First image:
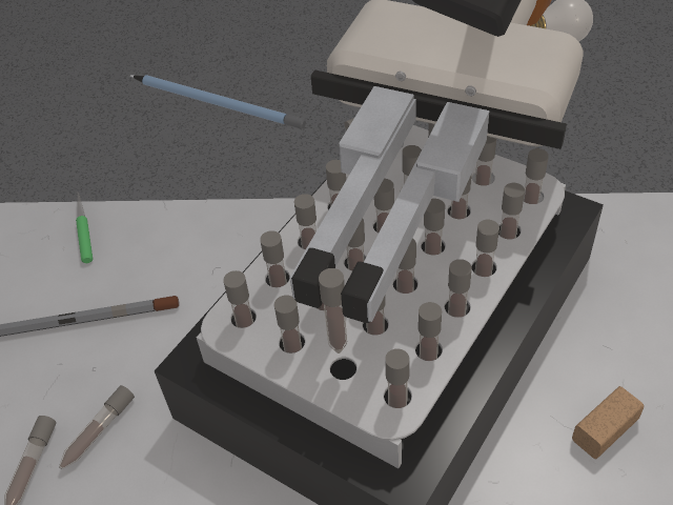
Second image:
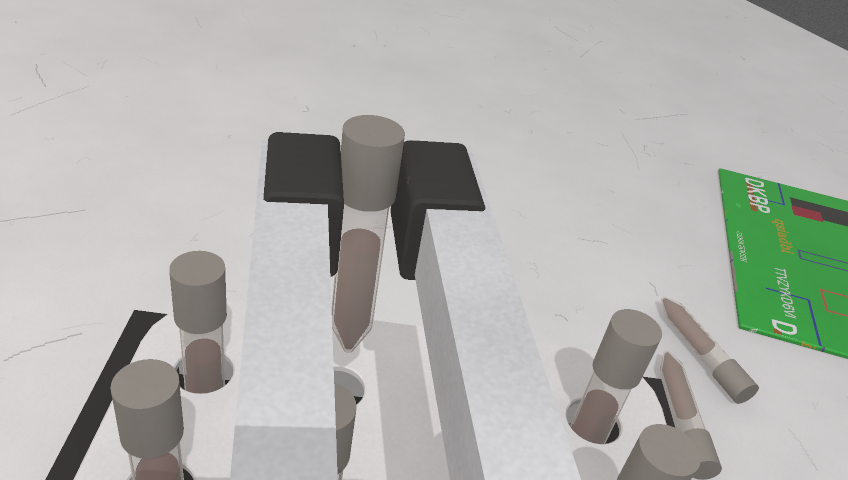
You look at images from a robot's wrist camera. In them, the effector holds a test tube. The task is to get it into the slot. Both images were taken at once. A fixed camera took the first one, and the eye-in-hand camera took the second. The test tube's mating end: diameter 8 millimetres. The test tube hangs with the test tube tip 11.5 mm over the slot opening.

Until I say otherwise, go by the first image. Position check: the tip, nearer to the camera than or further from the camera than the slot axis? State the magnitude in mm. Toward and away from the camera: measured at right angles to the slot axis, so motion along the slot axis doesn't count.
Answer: 1 mm further
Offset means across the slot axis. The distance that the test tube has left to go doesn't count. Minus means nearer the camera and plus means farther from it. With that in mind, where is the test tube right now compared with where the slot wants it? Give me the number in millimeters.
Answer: +1 mm
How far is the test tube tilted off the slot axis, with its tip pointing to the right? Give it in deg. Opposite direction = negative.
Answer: 0
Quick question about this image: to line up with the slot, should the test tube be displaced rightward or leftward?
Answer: It should be displaced rightward.
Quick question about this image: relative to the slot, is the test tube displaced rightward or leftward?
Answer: It's displaced leftward.
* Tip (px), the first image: (338, 351)
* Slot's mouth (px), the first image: (343, 368)
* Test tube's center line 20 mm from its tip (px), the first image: (335, 323)
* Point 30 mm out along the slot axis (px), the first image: (339, 327)
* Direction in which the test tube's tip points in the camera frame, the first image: [0.06, 0.66, 0.75]
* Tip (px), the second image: (348, 349)
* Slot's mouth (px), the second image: (336, 387)
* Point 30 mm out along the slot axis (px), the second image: (348, 277)
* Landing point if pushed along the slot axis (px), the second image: (344, 387)
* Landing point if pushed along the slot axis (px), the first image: (340, 366)
